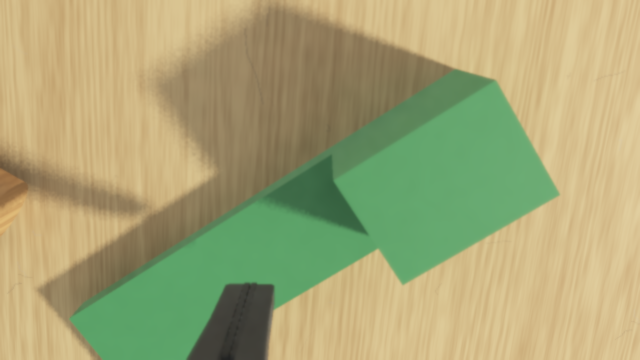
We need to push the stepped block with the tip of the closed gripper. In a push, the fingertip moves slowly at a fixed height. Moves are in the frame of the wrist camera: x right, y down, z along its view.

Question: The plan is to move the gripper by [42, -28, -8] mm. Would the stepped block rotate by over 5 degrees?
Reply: No
